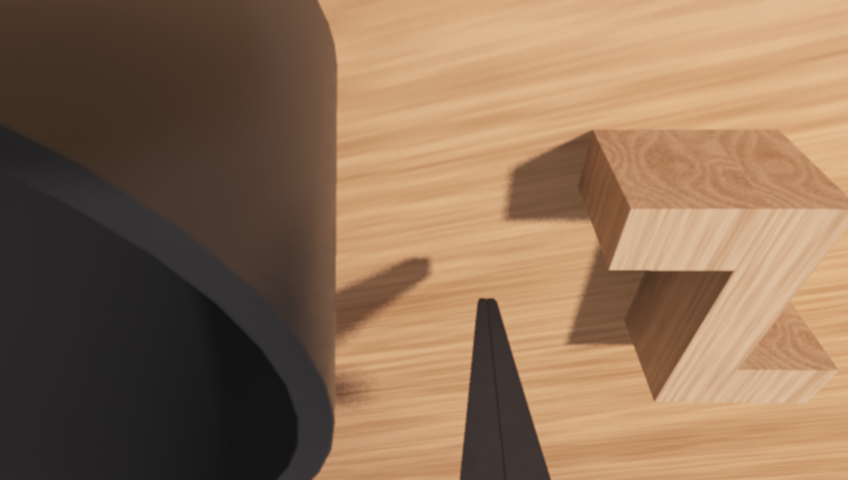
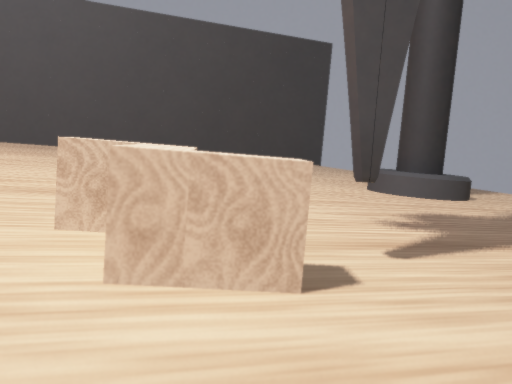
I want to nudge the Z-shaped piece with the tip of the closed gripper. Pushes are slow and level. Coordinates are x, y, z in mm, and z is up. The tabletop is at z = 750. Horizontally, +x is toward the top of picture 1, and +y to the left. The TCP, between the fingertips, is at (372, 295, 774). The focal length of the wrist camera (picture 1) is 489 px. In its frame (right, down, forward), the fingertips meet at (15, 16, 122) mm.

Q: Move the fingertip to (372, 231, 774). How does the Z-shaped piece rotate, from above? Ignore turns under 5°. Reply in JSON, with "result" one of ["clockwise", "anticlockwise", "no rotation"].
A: {"result": "no rotation"}
